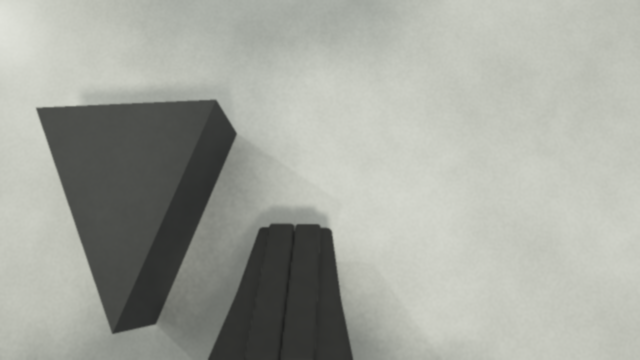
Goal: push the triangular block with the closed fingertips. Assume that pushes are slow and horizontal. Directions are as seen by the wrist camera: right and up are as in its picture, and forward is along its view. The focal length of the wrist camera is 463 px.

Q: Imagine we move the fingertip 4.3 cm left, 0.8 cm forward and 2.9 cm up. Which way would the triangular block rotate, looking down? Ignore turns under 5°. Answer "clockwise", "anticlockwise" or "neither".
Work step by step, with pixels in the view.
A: The push goes from [295, 245] to [143, 138].
In the view, it goes mostly left.
The center of mass is at [143, 186]. Projected to the push's height, it's at [153, 191].
The push's line passes above the center of mass.
Pushing left, above the center of mass, turns it counterclockwise.
Answer: anticlockwise
